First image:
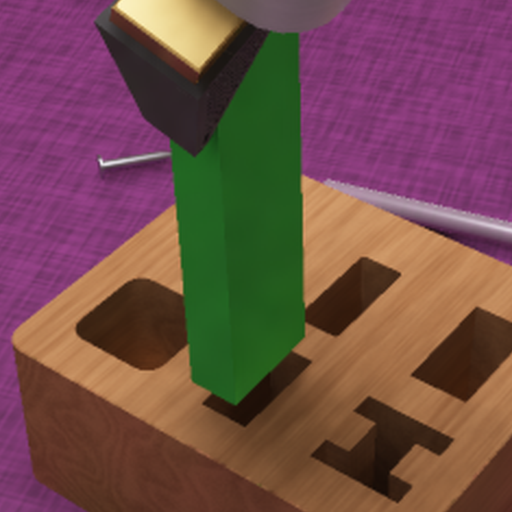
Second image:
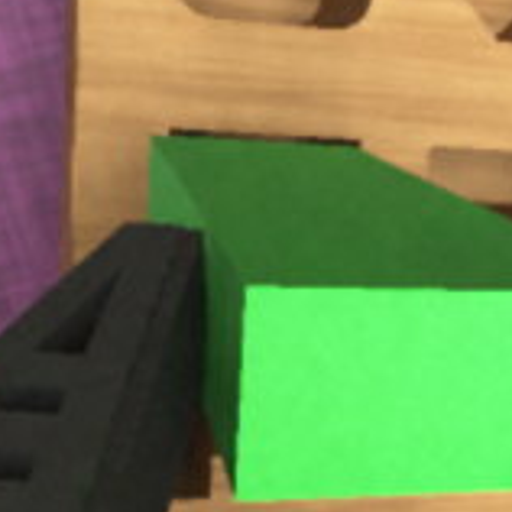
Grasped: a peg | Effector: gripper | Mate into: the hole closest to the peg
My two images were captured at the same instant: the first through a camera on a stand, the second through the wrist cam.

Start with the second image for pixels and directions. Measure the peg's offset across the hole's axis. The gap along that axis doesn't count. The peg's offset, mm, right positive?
-4 mm
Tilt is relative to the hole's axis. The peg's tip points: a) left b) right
b
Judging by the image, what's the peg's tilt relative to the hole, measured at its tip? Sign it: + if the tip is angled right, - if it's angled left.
2°
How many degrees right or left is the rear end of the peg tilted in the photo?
2° left.
